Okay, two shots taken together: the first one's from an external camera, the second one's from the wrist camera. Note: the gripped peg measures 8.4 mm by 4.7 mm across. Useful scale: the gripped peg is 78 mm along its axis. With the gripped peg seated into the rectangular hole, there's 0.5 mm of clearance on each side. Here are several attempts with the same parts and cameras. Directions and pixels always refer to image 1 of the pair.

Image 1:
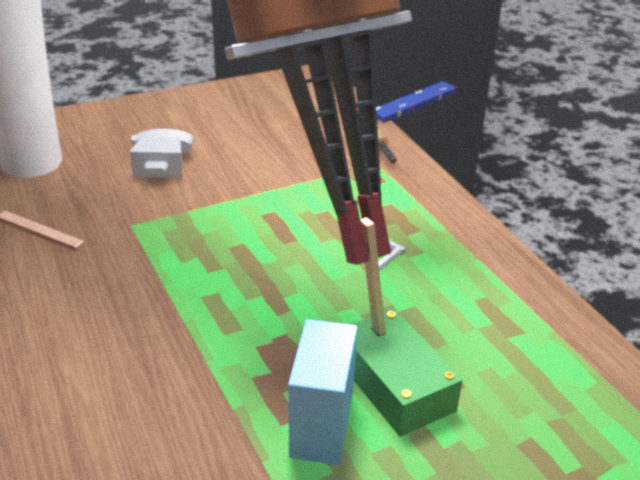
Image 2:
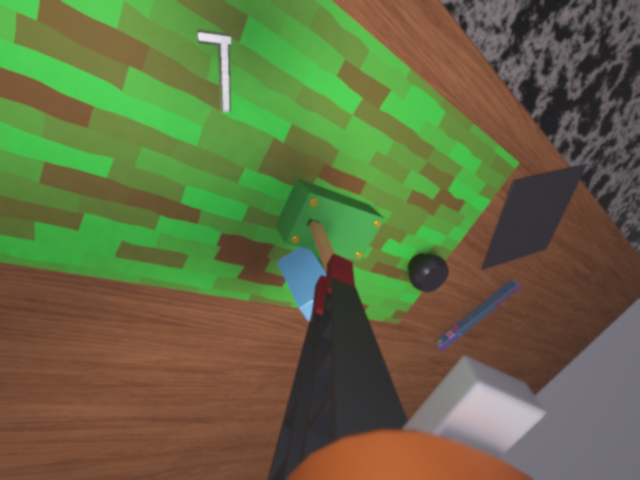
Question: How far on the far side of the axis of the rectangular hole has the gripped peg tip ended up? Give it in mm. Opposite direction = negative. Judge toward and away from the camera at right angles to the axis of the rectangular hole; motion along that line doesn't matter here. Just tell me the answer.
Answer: -1

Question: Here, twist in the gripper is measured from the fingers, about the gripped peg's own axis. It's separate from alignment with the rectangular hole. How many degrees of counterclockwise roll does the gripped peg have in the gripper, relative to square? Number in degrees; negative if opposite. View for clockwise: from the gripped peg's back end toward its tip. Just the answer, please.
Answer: -1

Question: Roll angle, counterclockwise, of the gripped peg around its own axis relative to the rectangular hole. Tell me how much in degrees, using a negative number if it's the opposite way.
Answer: -1

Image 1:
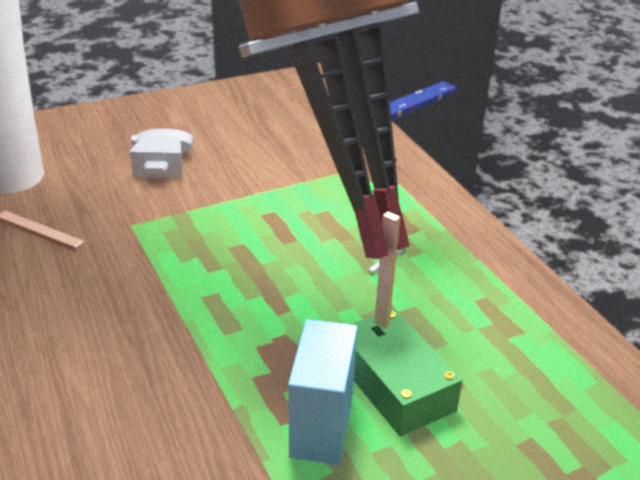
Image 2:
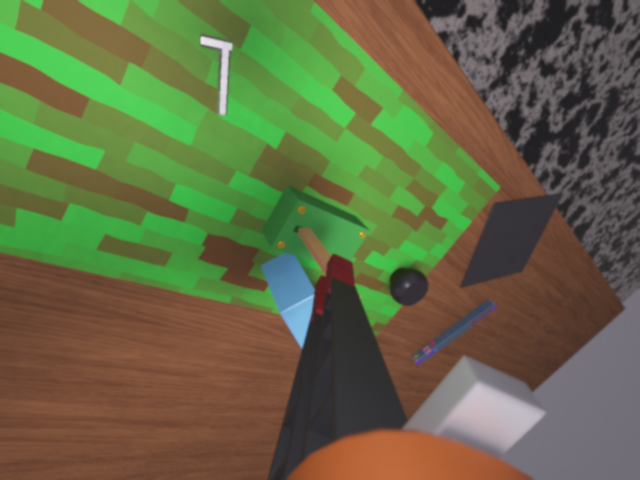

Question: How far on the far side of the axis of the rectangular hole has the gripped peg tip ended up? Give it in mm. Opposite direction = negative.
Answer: 1

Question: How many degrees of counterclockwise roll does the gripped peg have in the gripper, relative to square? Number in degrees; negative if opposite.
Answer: 18

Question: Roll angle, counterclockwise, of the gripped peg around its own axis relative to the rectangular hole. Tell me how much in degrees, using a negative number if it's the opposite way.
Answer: 23

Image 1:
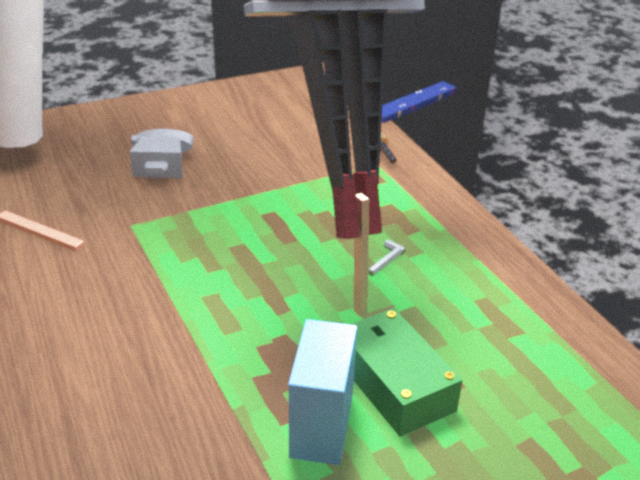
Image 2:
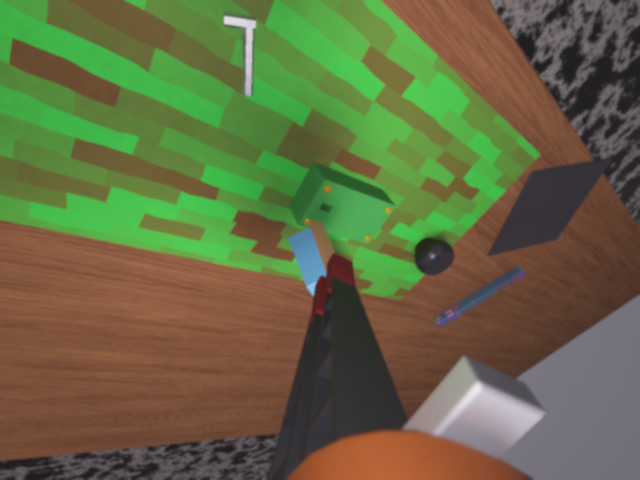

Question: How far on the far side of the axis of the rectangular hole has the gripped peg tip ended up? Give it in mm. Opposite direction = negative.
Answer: 2

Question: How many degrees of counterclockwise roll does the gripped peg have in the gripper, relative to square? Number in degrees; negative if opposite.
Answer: -1

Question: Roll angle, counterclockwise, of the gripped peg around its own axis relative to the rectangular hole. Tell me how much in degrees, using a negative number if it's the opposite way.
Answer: 0

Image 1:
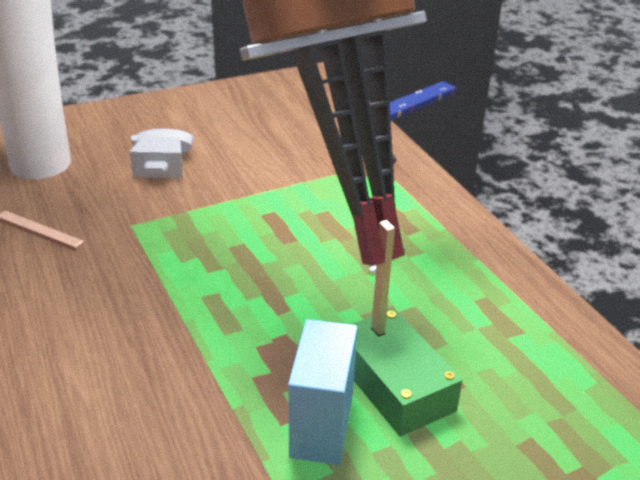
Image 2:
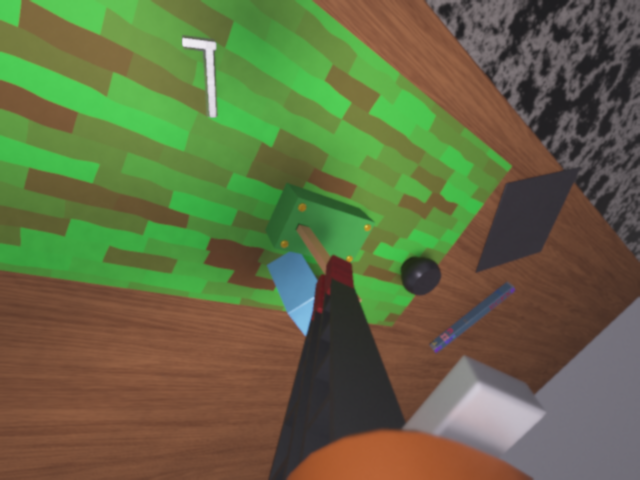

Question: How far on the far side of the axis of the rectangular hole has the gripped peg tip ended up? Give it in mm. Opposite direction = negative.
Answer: 0

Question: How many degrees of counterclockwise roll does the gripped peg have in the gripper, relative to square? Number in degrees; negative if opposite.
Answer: 0

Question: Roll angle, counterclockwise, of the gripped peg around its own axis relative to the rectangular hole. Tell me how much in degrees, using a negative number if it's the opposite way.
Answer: 0

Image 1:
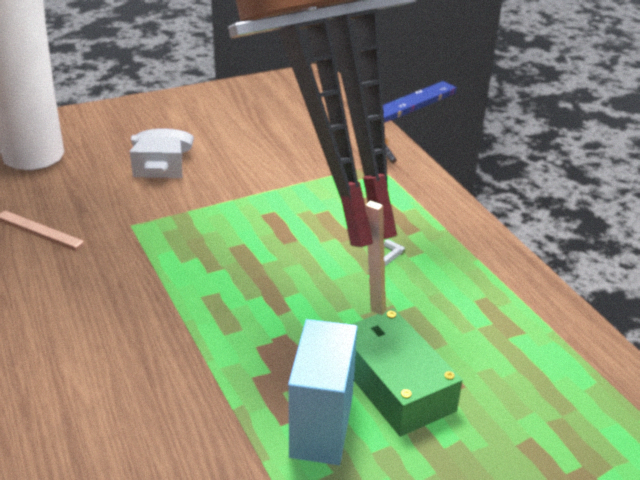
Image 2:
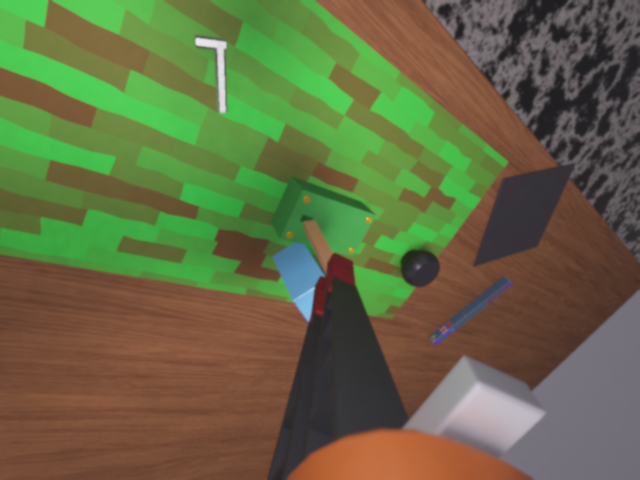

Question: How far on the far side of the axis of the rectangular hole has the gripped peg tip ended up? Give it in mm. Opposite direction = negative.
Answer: 5

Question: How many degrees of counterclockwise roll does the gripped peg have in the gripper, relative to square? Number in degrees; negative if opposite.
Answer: 24

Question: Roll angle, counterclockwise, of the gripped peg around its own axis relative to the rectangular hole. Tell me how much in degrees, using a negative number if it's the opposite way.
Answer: 24
